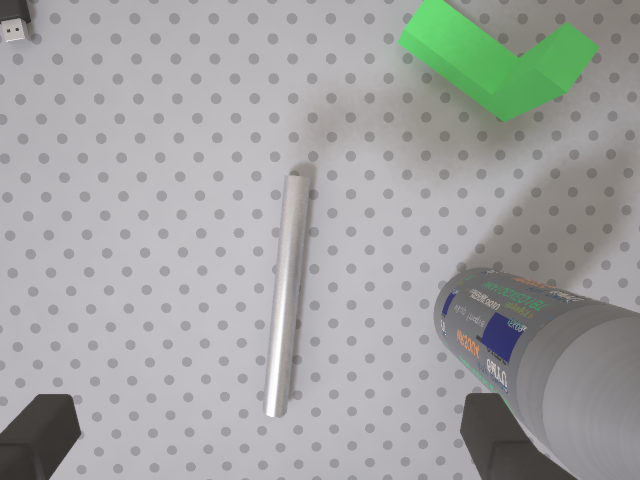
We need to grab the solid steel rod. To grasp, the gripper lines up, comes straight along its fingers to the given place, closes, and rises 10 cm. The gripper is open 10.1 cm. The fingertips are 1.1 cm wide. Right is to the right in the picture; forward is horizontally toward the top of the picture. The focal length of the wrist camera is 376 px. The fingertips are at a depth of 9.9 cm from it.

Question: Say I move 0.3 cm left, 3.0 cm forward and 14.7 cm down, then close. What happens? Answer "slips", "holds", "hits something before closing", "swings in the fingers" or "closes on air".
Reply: holds

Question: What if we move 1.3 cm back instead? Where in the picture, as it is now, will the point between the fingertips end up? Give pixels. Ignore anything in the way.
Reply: (272, 461)

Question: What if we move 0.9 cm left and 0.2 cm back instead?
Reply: (238, 420)

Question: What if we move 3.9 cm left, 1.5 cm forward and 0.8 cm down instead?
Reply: (134, 350)

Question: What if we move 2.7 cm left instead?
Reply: (167, 413)

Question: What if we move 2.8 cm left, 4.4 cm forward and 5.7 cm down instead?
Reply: (215, 235)

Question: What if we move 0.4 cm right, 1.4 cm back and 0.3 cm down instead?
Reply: (286, 454)

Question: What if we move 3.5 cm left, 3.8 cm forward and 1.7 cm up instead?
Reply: (92, 284)

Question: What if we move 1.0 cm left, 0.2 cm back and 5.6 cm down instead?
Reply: (262, 346)
